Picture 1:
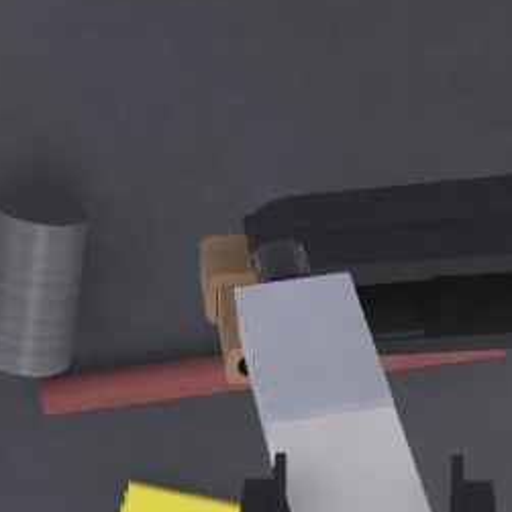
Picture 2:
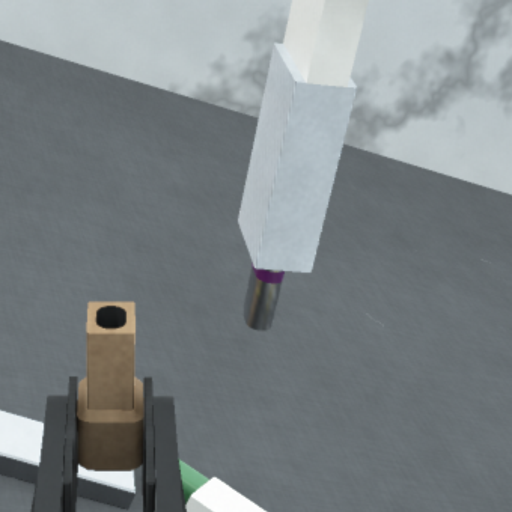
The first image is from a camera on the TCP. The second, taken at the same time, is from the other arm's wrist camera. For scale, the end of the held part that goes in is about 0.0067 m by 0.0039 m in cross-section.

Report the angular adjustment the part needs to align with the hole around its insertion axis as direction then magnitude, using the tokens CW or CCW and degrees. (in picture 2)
CW 5
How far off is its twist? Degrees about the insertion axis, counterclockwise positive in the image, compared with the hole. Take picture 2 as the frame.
+5
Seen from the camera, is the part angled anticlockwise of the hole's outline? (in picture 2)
Yes
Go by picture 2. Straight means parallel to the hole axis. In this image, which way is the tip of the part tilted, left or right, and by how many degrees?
Left, 7 degrees
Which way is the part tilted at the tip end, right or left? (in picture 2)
Left
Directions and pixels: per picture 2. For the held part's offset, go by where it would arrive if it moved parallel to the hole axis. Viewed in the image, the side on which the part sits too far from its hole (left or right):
Right
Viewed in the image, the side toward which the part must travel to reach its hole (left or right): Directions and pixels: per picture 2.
Left
